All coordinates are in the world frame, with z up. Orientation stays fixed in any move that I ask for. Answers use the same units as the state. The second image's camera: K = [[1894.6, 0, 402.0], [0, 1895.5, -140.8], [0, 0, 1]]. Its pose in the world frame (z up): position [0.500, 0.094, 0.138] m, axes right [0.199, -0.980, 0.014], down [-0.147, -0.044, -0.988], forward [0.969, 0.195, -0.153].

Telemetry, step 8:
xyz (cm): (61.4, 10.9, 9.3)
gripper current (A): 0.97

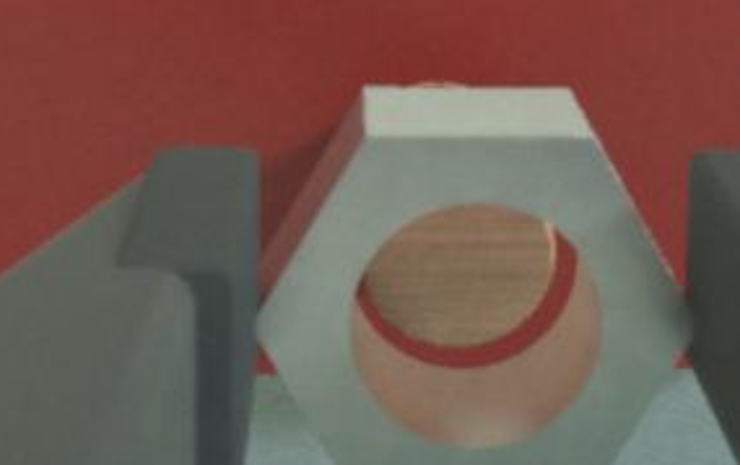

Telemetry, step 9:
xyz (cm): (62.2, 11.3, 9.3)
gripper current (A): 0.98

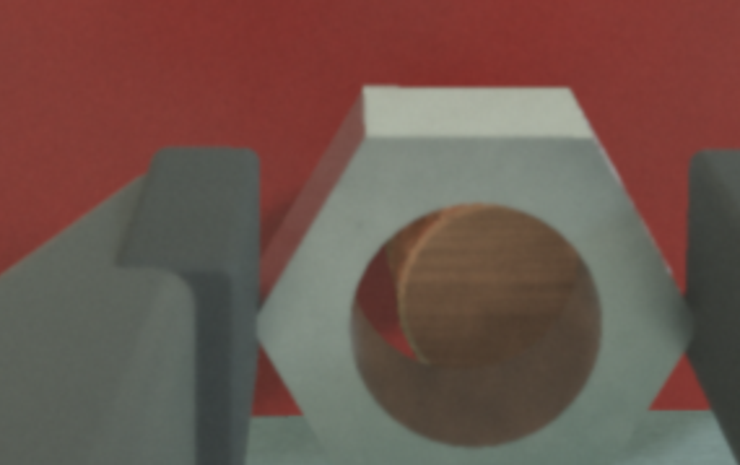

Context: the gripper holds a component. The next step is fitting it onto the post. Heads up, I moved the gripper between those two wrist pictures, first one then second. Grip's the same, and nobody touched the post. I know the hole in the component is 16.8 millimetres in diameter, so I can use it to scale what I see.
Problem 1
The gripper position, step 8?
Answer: (61.4, 10.9, 9.3)
